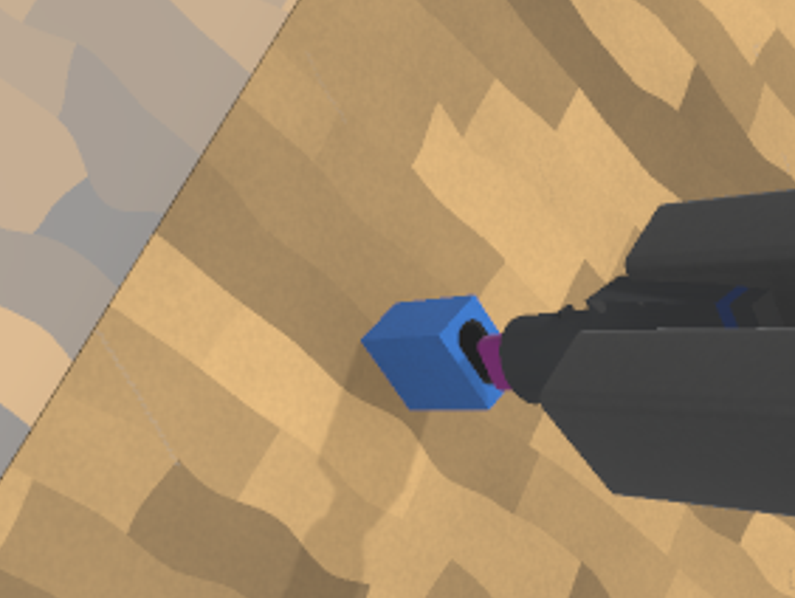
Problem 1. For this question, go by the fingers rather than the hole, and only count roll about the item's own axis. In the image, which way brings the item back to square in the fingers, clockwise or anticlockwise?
anticlockwise

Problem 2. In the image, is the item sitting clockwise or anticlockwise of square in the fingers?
clockwise

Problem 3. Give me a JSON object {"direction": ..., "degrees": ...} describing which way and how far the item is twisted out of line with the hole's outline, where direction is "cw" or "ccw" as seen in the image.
{"direction": "cw", "degrees": 12.8}

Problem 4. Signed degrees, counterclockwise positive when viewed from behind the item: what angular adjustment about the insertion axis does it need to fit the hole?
+12.8

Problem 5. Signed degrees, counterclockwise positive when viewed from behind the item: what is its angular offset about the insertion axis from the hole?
-12.8

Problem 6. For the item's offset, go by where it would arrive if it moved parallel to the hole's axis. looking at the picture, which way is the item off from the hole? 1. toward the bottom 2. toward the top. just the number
1
